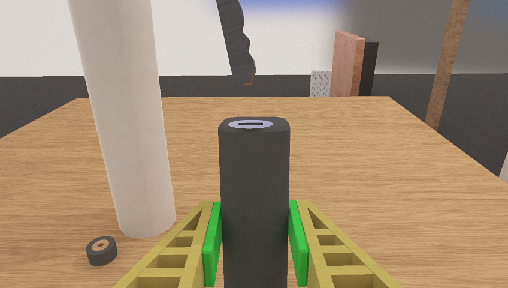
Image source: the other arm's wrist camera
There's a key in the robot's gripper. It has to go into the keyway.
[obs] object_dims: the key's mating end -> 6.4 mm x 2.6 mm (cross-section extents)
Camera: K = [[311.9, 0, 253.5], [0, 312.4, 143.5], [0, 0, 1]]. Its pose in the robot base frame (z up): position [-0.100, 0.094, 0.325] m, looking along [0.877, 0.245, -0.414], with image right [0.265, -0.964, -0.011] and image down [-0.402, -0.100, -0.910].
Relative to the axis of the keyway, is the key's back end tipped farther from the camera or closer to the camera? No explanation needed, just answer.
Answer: farther
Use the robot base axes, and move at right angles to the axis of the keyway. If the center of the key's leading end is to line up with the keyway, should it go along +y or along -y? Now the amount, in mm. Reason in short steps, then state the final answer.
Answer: Move right ≈ 0.7 mm, along [0.28, -0.96, 0.00]
Move farther from the camera ≈ 2.7 mm, along [0.94, 0.28, -0.17]
y: 0.7 × -0.96 + 2.7 × 0.28 = 0.1 mm
Answer: 0.1 mm +y
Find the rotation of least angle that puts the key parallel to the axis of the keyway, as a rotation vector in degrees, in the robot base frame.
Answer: [15, -10, -2]
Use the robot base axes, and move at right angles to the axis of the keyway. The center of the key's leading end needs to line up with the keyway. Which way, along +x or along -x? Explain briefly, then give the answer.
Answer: Move right ≈ 0.7 mm, along [0.28, -0.96, 0.00]
Move farther from the camera ≈ 2.7 mm, along [0.94, 0.28, -0.17]
x: 0.7 × 0.28 + 2.7 × 0.94 = 2.7 mm
Answer: +x
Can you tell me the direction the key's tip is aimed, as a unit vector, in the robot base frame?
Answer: [-0.33, -0.30, -0.90]
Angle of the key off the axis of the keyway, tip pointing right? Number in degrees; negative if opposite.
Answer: 11
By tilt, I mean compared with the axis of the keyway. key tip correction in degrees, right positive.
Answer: -11
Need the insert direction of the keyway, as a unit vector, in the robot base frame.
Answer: [-0.17, -0.04, -0.99]
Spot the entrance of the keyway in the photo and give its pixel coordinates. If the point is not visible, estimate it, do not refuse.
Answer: (250, 124)
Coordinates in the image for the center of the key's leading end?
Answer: (247, 84)
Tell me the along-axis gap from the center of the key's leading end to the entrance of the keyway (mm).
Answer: 11.0
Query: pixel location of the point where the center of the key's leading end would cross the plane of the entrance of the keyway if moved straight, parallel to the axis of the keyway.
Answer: (248, 125)
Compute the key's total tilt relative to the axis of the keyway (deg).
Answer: 18
